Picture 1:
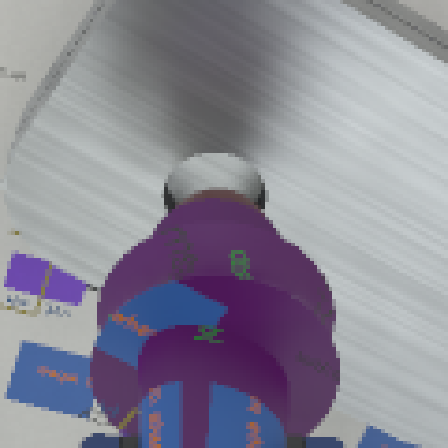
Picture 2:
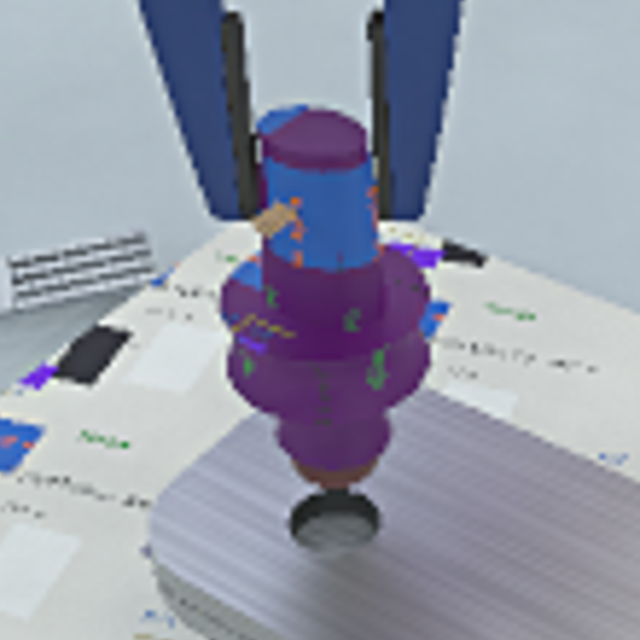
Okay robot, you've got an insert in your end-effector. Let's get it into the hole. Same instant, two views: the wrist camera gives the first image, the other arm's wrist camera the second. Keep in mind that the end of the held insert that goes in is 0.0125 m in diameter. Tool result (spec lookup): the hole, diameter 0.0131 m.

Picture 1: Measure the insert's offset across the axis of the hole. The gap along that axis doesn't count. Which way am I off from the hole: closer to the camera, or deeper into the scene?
Closer to the camera.
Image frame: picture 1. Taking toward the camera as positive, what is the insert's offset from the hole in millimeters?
2.0 mm
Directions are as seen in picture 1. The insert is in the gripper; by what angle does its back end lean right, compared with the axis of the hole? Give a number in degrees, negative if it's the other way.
0
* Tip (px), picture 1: [217, 227]
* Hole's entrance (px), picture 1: [214, 196]
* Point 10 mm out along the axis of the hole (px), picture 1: [213, 241]
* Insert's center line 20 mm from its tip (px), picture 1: [215, 329]
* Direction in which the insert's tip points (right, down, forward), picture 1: [0.03, -0.44, 0.90]
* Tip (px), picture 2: [335, 460]
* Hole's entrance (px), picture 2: [334, 521]
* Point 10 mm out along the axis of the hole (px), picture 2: [330, 469]
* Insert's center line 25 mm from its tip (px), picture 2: [325, 314]
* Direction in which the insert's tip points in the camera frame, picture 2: [0.06, 0.73, 0.68]
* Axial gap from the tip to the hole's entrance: 9.8 mm
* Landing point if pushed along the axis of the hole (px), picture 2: [339, 511]
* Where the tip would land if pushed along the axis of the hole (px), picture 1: [218, 183]
